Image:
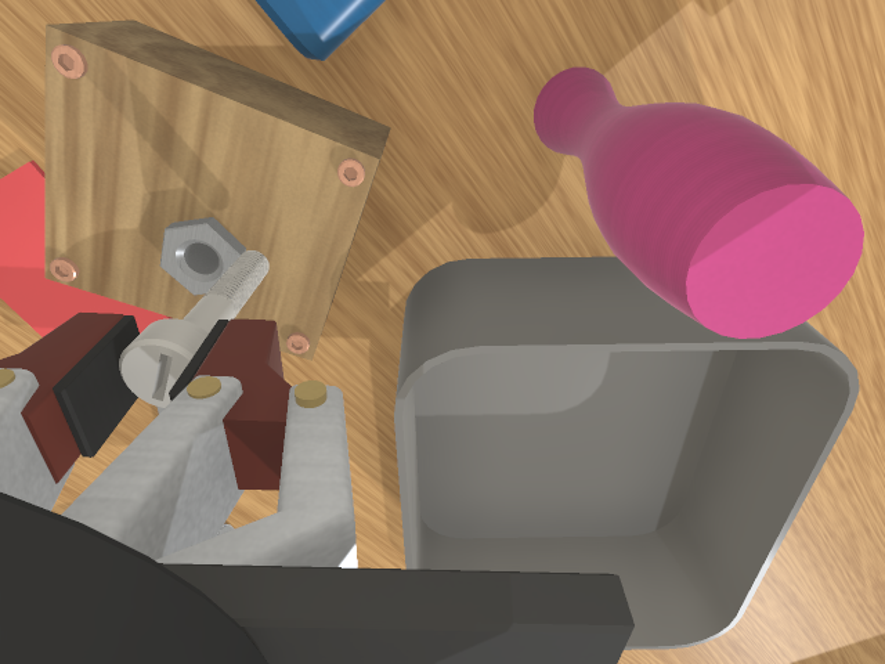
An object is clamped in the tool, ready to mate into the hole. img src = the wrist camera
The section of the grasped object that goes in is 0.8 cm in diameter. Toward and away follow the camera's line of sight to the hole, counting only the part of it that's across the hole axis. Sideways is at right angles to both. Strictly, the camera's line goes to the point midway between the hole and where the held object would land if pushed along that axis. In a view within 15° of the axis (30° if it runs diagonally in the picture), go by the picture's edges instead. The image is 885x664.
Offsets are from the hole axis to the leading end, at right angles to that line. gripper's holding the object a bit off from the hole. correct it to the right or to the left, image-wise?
to the left

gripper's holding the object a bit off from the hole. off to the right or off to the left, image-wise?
to the right

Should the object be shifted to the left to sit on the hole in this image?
Yes

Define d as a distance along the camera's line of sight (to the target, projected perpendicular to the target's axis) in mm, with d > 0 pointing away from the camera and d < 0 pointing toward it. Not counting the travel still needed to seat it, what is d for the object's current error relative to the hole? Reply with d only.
-11.7

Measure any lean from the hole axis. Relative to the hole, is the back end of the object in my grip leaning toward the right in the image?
No

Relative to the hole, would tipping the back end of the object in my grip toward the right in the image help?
Yes

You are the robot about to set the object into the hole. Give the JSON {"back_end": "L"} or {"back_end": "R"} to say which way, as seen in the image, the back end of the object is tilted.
{"back_end": "L"}
